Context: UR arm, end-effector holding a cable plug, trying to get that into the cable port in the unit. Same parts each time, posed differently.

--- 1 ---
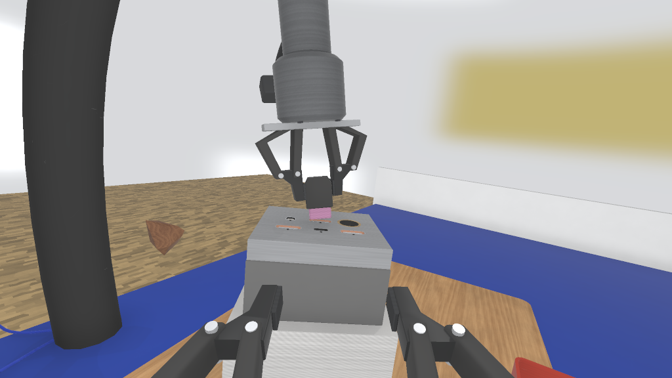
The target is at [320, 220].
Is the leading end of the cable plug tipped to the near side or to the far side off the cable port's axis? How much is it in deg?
0°
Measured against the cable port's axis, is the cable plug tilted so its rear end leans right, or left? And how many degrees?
Left, 10°
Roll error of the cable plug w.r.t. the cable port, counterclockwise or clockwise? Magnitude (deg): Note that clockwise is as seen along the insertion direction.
0°

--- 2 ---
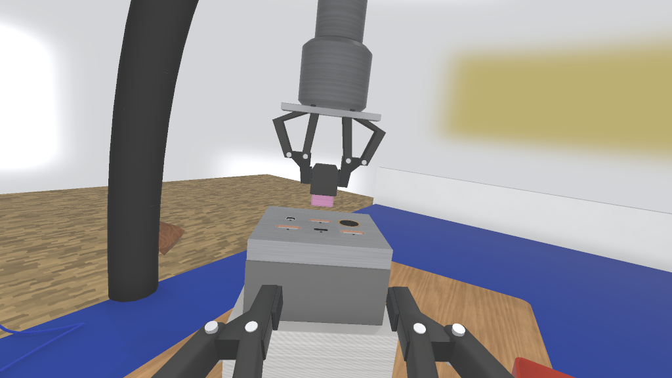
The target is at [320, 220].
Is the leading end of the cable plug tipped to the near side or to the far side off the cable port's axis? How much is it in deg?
0°
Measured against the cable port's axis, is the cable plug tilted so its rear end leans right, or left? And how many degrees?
0°
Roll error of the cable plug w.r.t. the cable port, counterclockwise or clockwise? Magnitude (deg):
0°

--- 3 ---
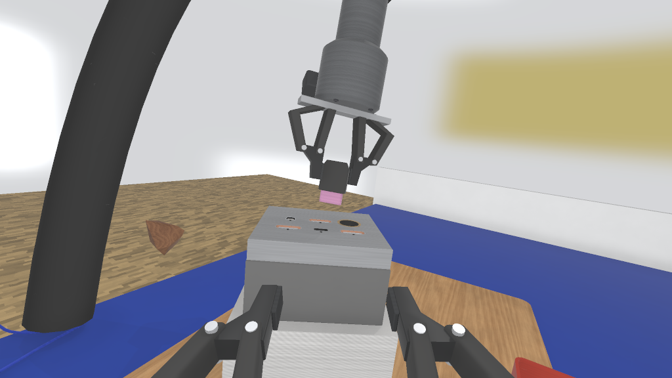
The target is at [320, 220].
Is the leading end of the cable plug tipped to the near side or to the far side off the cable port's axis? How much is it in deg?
Near side, 8°
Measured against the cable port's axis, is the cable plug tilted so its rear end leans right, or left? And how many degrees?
Right, 4°
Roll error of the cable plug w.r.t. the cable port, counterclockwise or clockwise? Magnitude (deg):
Clockwise, 15°

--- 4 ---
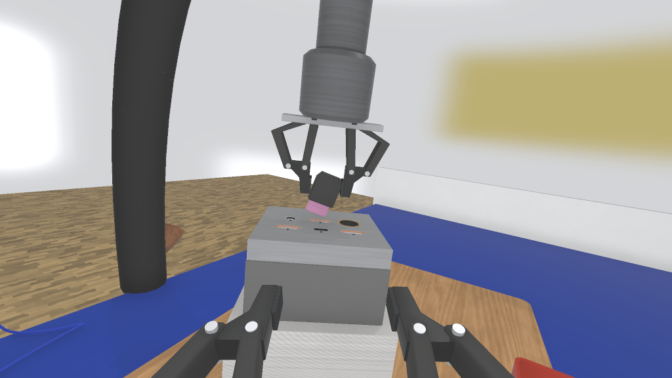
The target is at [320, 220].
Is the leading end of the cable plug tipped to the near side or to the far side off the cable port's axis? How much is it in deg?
Near side, 2°
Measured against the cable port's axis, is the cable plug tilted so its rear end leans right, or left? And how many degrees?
Right, 17°
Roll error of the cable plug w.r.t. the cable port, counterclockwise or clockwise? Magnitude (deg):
Counterclockwise, 7°

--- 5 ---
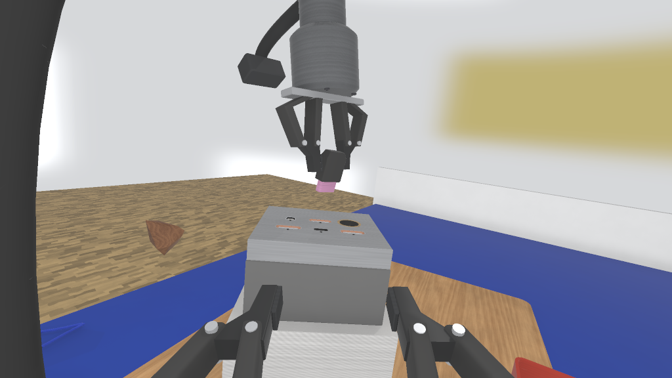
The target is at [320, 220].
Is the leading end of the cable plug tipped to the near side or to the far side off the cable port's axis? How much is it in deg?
Far side, 4°
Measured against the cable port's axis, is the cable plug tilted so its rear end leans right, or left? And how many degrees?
Right, 9°
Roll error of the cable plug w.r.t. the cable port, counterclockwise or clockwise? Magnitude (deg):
Counterclockwise, 40°

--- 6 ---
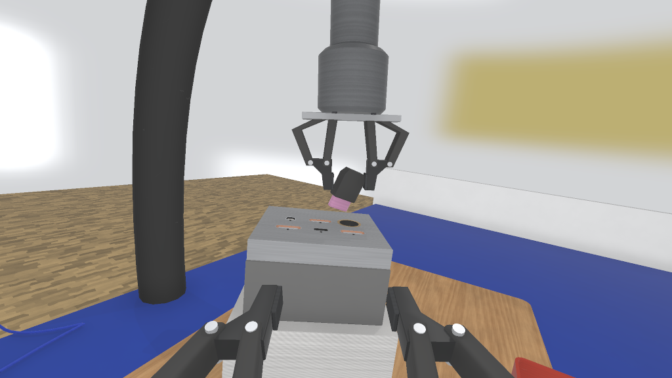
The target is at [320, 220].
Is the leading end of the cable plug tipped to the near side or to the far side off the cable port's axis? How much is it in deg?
Near side, 1°
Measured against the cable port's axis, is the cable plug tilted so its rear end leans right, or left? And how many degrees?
Right, 19°
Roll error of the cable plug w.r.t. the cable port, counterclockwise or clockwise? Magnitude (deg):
Counterclockwise, 25°

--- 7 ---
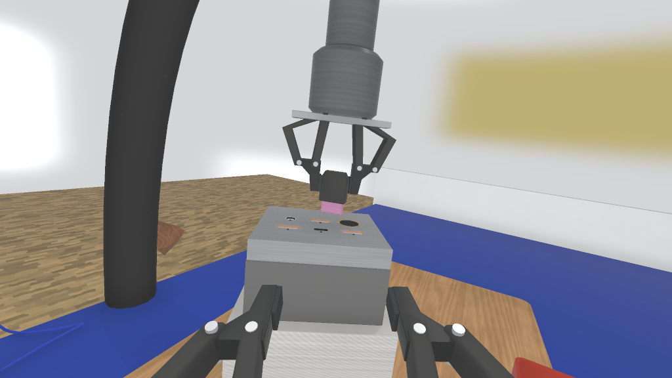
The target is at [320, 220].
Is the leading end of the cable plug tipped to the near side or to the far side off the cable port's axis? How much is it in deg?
Near side, 1°
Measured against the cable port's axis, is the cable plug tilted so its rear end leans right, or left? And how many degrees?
0°
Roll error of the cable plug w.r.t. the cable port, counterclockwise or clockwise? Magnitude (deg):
Clockwise, 20°

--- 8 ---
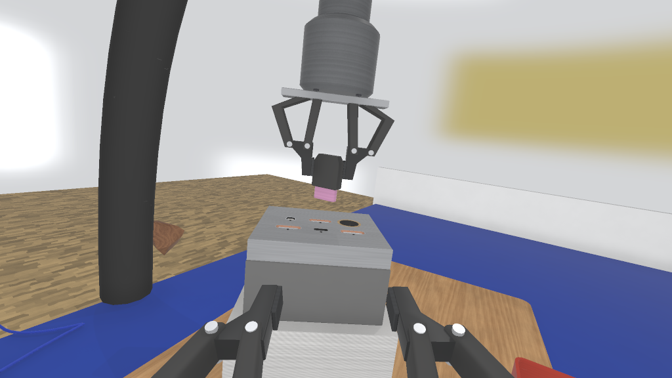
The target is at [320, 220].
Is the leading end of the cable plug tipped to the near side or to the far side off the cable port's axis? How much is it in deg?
0°
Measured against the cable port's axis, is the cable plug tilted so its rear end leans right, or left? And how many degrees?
Right, 1°
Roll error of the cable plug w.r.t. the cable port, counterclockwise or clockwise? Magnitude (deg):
Clockwise, 31°
